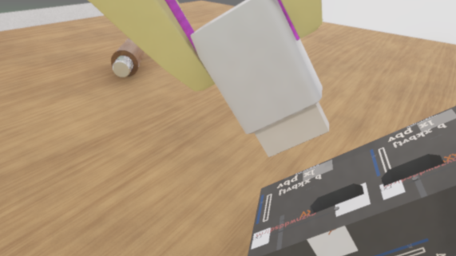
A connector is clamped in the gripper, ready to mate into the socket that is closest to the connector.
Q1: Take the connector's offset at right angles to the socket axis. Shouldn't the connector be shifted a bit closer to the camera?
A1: No
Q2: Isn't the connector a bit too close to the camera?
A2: Yes
